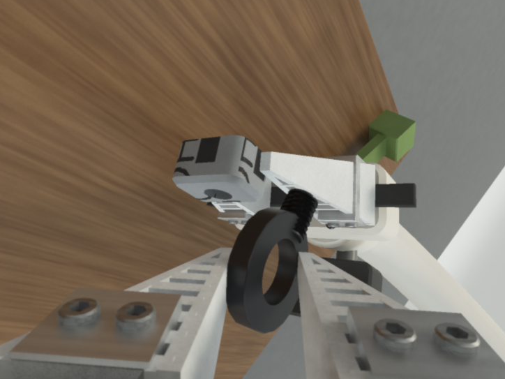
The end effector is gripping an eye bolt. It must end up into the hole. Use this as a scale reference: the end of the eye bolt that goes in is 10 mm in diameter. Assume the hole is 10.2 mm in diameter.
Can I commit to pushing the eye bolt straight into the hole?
Not yet. Swing the eye bolt's tail end 16 degrees right and 8 degrees to the far side, pivoting on its leading end. Shift the eye bolt 2.74 cm left and 1.97 cm to the far side. Then slide it straight in.
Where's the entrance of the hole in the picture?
(218, 194)
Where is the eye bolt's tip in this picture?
(303, 197)
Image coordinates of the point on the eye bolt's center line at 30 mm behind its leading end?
(261, 289)
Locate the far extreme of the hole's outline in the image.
(218, 198)
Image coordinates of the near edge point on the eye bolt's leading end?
(306, 190)
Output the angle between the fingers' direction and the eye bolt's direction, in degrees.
51 degrees
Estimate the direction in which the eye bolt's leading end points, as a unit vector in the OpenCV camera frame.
[0.43, -0.77, 0.48]
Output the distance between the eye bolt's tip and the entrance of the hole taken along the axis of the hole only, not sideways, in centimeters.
0.26 cm
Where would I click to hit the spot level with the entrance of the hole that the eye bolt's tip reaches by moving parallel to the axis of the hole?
(304, 189)
